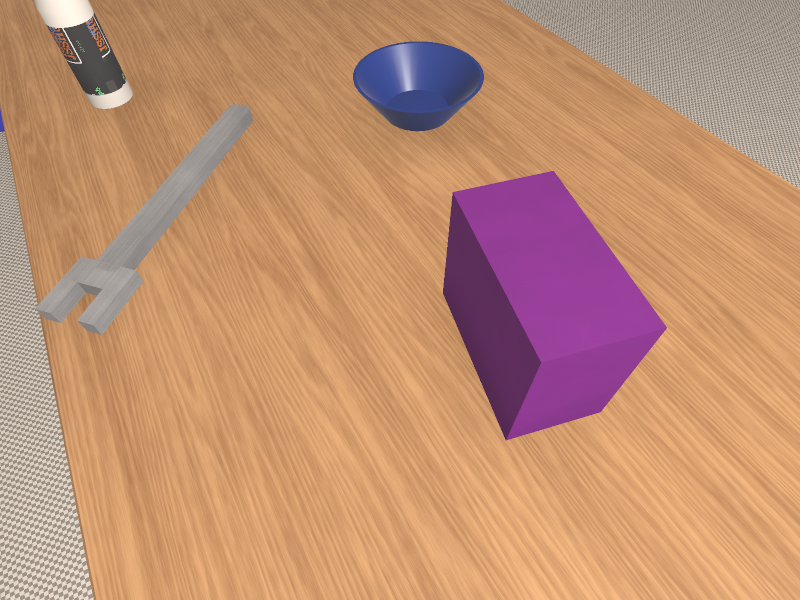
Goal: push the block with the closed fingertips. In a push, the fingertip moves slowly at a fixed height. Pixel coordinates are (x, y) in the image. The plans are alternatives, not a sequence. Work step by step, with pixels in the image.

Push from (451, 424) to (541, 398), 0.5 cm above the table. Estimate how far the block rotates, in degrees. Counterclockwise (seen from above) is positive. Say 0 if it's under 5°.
Center of mass: (529, 306)
Looking along the push, its line passes 4.1 cm right of the center of mass.
Pushing on the right turns it counterclockwise.
Answer: 41

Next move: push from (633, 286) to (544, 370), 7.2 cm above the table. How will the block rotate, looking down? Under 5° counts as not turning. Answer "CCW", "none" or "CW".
Center of mass: (529, 306)
Looking along the push, its line passes 3.7 cm left of the center of mass.
Pushing on the left turns it clockwise.
Answer: CW
